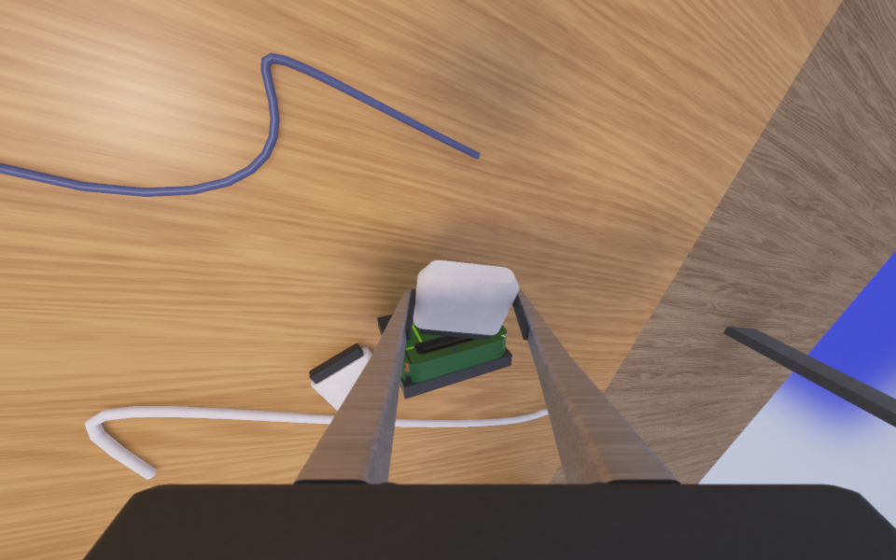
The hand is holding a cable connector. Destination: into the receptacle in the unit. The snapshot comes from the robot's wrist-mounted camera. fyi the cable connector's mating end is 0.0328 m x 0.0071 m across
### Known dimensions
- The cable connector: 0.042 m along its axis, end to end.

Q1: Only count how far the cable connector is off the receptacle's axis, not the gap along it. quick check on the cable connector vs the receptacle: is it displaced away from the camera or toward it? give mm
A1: toward the camera, 5 mm
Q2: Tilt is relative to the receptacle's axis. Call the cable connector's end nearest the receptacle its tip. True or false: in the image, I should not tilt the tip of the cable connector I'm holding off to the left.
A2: True
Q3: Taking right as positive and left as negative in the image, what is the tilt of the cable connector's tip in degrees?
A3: -8°
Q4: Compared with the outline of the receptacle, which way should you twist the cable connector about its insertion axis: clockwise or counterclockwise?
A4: Twist it counterclockwise.
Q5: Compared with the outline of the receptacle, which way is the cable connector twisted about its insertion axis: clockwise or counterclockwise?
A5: It's twisted clockwise.
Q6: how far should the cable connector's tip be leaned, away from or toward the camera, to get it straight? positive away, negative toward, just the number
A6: -21°
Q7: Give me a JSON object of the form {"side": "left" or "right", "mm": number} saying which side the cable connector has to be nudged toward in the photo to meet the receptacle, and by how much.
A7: {"side": "left", "mm": 3}
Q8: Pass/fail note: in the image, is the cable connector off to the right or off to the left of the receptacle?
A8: Off to the right
